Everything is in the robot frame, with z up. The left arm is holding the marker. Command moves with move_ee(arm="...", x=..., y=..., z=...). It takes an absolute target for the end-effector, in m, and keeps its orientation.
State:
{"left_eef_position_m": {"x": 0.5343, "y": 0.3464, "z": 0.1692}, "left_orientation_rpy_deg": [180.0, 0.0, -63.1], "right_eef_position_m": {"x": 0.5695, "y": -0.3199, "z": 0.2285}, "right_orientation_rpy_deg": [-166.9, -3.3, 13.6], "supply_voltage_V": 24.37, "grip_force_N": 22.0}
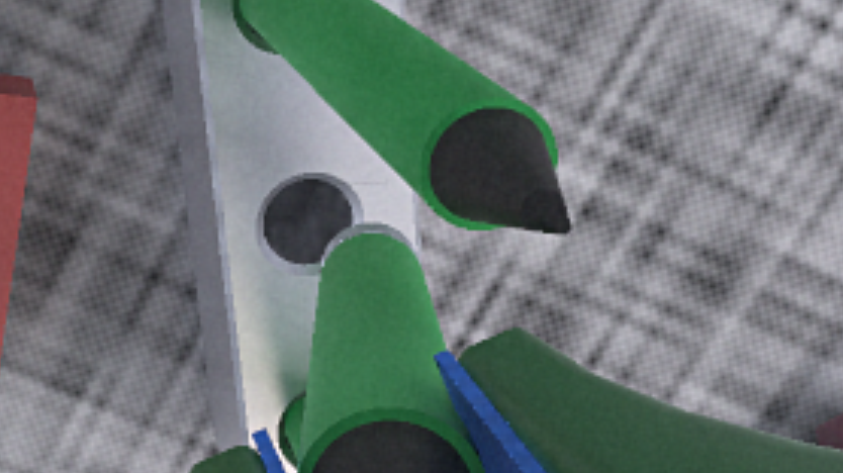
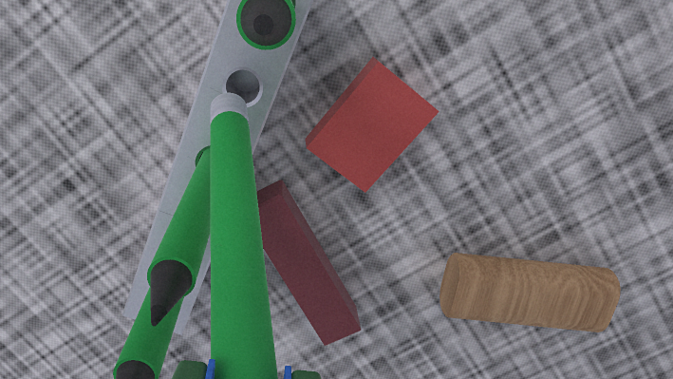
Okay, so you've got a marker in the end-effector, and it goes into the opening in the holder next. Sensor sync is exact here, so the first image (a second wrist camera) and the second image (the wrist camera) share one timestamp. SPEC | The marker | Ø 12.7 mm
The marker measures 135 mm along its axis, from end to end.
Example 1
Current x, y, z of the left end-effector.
{"x": 0.5343, "y": 0.3464, "z": 0.1692}
